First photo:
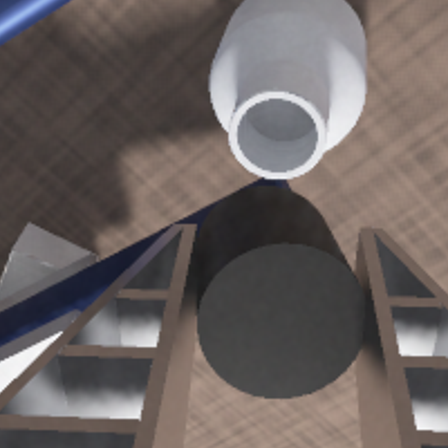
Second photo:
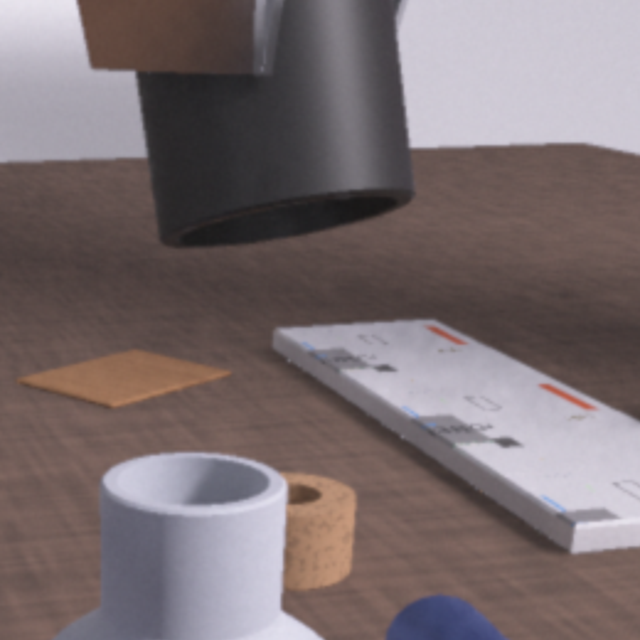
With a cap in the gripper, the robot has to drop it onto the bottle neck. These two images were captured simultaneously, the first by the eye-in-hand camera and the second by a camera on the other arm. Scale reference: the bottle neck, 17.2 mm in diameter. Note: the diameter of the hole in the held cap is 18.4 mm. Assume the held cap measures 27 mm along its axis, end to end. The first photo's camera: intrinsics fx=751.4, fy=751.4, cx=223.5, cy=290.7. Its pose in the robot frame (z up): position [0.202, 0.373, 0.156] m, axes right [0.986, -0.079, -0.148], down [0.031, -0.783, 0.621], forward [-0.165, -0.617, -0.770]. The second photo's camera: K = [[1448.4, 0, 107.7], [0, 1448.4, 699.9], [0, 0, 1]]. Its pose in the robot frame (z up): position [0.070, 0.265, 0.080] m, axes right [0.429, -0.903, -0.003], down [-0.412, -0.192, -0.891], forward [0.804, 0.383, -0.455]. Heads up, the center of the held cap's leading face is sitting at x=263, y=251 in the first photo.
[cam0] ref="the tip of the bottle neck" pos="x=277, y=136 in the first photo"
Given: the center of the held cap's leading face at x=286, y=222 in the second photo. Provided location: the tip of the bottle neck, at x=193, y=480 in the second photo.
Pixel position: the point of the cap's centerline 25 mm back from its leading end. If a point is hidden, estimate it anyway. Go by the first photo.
x=281, y=319

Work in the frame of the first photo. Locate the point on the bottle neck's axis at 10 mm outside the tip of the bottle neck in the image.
x=271, y=165

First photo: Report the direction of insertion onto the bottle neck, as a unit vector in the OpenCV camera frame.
[0.15, -0.62, 0.77]

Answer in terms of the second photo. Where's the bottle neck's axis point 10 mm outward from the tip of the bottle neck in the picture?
x=195, y=372

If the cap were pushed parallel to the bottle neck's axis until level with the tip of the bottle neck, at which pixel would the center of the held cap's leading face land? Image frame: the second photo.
x=272, y=492

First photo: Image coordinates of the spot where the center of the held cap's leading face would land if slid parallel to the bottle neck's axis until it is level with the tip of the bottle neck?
x=277, y=176

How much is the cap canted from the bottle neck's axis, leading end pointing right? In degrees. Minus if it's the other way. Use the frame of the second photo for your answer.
10

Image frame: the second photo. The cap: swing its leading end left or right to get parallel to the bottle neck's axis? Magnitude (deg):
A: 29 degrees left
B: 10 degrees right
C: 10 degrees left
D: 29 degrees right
C

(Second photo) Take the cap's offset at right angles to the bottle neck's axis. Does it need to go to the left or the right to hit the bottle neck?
left

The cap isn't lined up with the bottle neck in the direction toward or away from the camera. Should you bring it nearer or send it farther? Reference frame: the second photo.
Farther

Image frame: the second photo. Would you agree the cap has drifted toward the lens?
Yes

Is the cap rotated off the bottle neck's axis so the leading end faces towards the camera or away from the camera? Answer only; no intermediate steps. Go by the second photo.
Towards

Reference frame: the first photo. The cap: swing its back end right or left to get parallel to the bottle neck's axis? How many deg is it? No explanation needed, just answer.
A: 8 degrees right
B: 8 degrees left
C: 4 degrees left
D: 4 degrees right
B

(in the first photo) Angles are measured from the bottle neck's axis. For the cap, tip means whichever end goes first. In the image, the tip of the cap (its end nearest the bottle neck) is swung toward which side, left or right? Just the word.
left

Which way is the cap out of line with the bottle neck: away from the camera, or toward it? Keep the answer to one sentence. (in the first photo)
It is out of line away from the camera.
